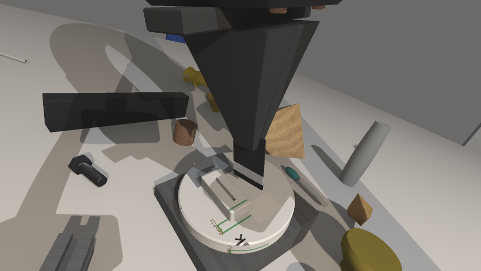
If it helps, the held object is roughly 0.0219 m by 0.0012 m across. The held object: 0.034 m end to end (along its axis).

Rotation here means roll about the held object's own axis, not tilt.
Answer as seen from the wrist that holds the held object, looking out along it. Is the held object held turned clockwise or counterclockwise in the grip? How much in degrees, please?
Clockwise, 6°
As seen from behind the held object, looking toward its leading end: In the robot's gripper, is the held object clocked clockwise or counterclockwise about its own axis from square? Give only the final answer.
Clockwise
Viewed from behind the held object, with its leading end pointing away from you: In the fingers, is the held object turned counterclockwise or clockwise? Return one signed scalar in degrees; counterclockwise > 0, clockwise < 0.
-6
